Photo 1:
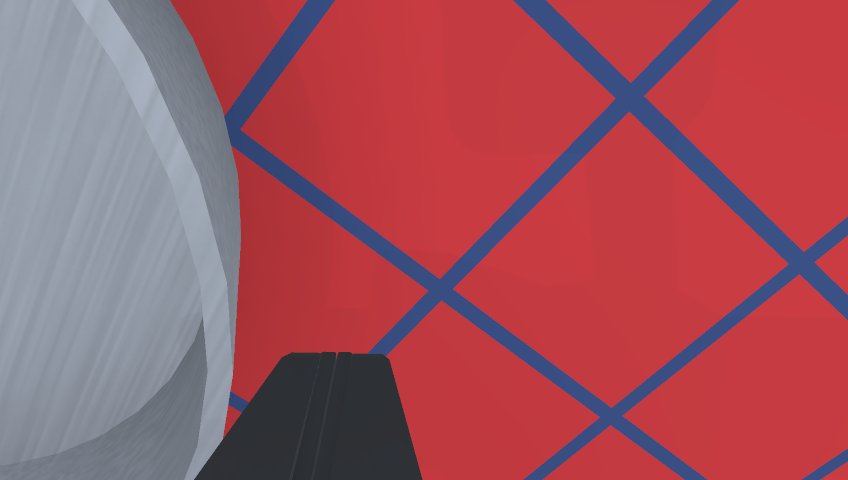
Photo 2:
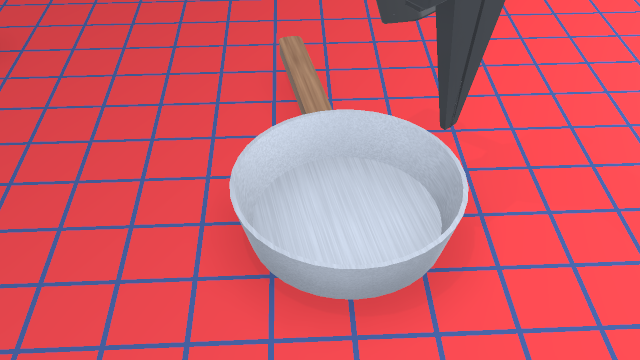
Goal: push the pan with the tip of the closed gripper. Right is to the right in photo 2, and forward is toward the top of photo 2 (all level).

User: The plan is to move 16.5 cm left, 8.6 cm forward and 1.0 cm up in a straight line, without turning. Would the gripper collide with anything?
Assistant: No
